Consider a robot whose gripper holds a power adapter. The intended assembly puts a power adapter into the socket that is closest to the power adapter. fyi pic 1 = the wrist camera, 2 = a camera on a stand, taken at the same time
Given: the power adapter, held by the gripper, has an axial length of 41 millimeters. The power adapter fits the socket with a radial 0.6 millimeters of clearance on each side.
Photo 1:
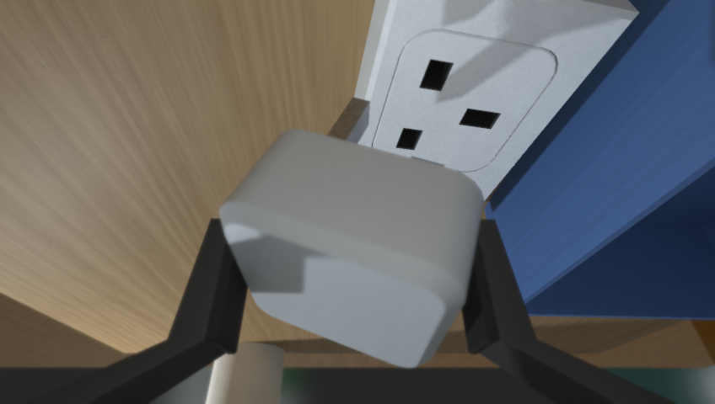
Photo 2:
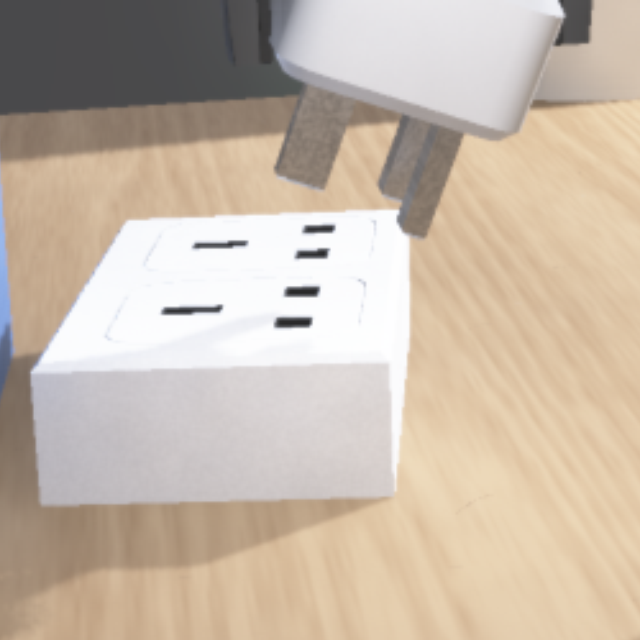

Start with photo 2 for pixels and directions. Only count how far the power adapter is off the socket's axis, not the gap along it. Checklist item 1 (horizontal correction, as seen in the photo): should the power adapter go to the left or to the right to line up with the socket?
Left

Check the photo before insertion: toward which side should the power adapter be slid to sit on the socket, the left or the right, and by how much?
The left, 17.3 mm

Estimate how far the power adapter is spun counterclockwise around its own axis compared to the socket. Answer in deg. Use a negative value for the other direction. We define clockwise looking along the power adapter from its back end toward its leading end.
10

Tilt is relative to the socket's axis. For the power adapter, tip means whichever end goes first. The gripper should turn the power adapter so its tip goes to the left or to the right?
So the tip goes to the right.

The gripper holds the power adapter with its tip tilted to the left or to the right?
The tip is tilted to the left.

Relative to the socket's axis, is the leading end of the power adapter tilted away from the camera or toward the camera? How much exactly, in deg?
away, 3 deg

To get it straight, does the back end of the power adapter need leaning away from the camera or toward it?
Away from the camera
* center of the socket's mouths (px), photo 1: (454, 115)
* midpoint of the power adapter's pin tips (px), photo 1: (396, 157)
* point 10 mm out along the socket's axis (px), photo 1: (460, 141)
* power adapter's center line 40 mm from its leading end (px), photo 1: (331, 302)
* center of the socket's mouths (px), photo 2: (238, 308)
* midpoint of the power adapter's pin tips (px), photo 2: (342, 196)
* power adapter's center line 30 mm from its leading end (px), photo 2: (408, 12)
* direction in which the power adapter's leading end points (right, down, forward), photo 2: [-0.31, 0.88, 0.37]
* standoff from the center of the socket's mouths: 17.1 mm
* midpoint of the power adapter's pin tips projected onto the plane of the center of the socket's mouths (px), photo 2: (346, 302)
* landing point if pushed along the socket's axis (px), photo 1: (392, 110)

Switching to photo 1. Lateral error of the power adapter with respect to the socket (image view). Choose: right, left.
Left
